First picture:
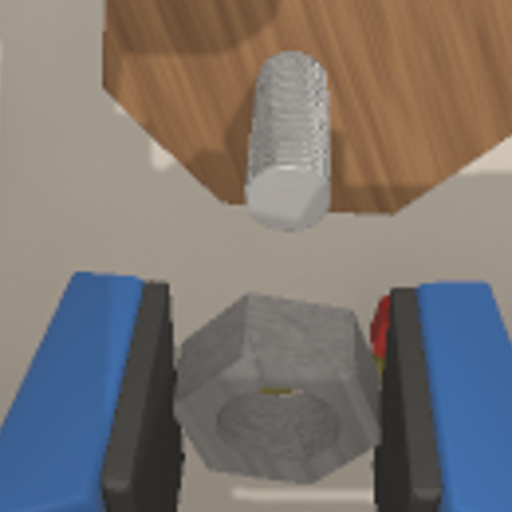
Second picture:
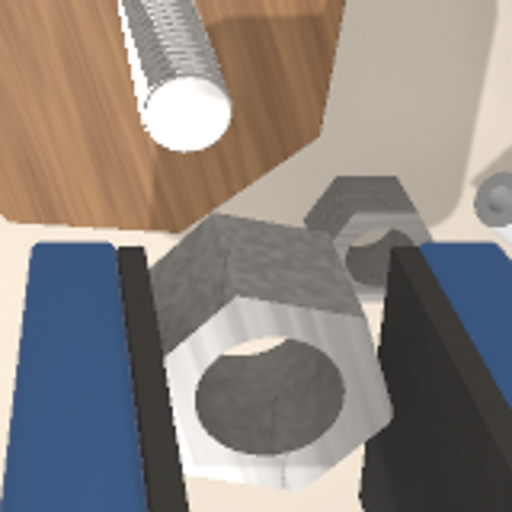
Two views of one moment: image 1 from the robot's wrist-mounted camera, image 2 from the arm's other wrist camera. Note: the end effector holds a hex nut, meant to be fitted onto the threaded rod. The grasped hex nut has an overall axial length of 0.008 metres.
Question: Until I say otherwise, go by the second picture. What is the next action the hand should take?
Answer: It's lined up and straight, so push it straight on.
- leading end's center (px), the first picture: (281, 358)
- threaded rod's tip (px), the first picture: (287, 200)
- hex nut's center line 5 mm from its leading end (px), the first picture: (279, 397)
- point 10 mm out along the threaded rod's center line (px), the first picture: (285, 256)
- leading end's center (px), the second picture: (242, 302)
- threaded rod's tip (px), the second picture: (187, 114)
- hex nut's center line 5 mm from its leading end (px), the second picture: (257, 355)
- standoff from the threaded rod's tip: 25.4 mm
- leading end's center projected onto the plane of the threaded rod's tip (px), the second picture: (187, 114)
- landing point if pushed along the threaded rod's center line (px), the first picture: (287, 200)
